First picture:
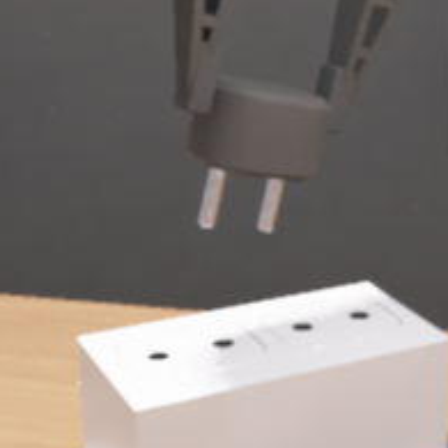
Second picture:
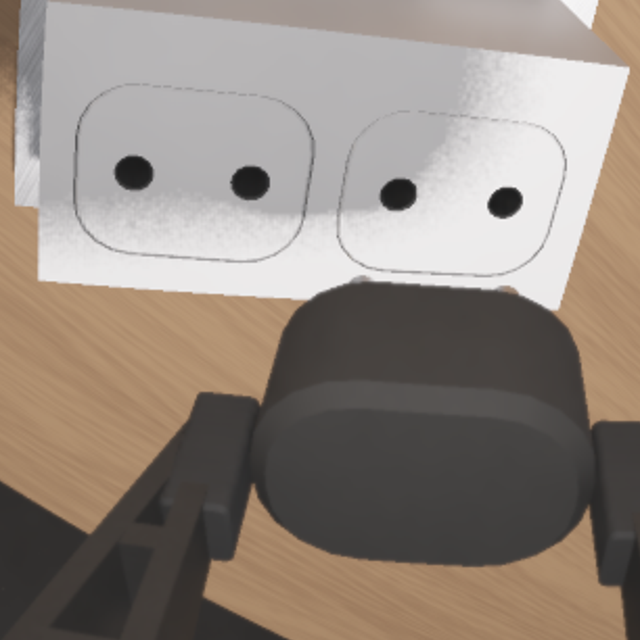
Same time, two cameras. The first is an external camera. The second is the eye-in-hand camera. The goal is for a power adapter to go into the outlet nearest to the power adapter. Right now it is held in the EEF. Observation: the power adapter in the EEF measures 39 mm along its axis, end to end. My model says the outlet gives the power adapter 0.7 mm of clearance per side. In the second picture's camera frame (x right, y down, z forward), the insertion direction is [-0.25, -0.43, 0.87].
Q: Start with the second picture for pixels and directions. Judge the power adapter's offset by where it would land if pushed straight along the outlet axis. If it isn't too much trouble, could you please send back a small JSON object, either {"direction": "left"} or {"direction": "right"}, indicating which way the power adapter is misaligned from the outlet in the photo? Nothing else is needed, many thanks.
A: {"direction": "left"}
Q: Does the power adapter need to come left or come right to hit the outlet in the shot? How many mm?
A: Right, 8.0 mm
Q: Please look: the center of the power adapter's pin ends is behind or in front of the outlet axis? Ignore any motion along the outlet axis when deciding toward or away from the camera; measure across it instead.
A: in front
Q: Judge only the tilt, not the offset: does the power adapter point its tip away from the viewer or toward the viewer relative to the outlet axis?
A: away
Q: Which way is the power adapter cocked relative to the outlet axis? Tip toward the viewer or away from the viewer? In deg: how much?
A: away, 8°
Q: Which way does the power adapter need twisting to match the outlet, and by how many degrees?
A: Clockwise, 8°
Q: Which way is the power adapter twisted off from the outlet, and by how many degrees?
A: Counterclockwise, 8°
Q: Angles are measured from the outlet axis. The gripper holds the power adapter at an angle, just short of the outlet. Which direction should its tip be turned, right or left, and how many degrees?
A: Left, 12 degrees
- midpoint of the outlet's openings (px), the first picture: (191, 349)
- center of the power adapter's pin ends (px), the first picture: (235, 227)
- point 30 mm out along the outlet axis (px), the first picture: (188, 248)
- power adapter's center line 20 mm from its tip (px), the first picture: (252, 156)
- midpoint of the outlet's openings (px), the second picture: (452, 199)
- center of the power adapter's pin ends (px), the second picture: (434, 292)
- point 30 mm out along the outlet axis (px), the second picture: (499, 299)
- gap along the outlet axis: 35.4 mm
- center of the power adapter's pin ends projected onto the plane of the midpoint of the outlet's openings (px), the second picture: (389, 170)
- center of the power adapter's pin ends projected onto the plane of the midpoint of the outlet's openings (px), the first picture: (237, 347)
